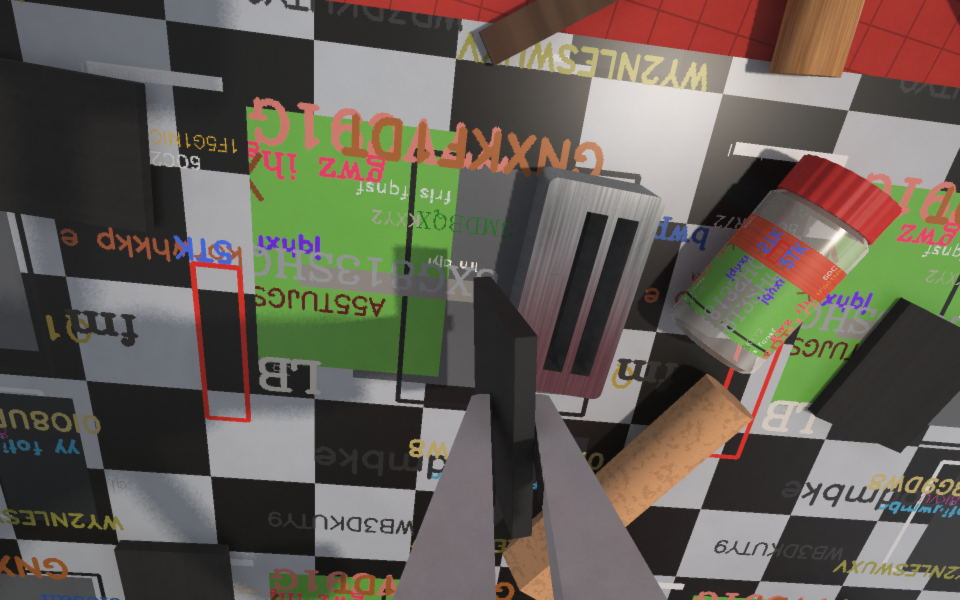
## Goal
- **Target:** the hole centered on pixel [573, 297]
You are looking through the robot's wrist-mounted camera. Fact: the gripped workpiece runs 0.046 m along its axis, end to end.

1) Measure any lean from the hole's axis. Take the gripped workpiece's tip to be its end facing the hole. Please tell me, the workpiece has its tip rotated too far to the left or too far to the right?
Too far to the left.
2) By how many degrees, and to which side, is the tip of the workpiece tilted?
11° to the left
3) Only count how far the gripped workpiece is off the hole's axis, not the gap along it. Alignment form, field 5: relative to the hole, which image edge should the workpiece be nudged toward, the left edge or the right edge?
Right edge
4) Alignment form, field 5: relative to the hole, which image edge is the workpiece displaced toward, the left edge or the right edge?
Left edge
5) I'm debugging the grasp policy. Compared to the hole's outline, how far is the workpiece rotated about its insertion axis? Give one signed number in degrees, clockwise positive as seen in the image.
-11°
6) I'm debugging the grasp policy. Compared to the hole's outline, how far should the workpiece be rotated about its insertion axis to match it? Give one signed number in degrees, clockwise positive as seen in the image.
11°
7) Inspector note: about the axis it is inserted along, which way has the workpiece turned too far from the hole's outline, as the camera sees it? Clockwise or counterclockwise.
counterclockwise
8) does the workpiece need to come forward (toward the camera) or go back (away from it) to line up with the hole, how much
forward, 6.9 mm
